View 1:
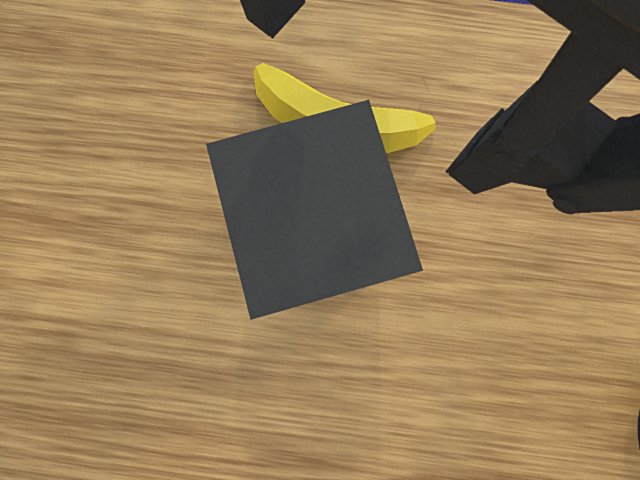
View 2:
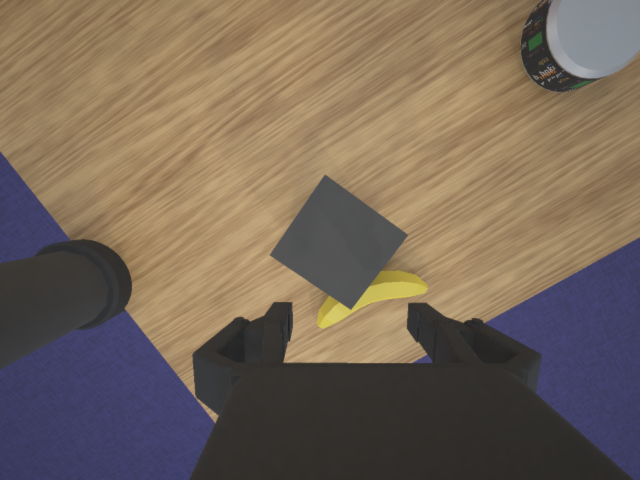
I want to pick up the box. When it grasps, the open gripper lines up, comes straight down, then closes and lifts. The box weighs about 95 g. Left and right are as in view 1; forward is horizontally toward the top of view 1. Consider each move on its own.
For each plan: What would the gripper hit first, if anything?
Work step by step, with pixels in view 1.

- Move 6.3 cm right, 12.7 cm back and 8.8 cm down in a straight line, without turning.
Path of the gripper's tip: [373, 84] to [478, 423]
Height above the table: 12.1 cm to 3.2 cm
After 4.8 cm, a finger hits the box at [330, 180].
Answer: The box

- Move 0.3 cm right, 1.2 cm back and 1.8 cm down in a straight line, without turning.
Path of the gripper's tip: [373, 84] to [373, 148]
Height above the table: 12.1 cm to 10.3 cm
Nothing is in the way.
Answer: Nothing

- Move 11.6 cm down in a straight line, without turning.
Path of the gripper's tip: [373, 84] to [346, 188]
Height above the table: 12.1 cm to 0.5 cm
After 8.3 cm, the body of the gripper hits the box at [368, 99].
Answer: The box

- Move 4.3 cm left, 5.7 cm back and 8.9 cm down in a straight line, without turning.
Path of the gripper's tip: [373, 84] to [269, 282]
Height above the table: 12.1 cm to 3.2 cm
After 3.3 cm, a finger hits the box at [406, 216].
Answer: The box
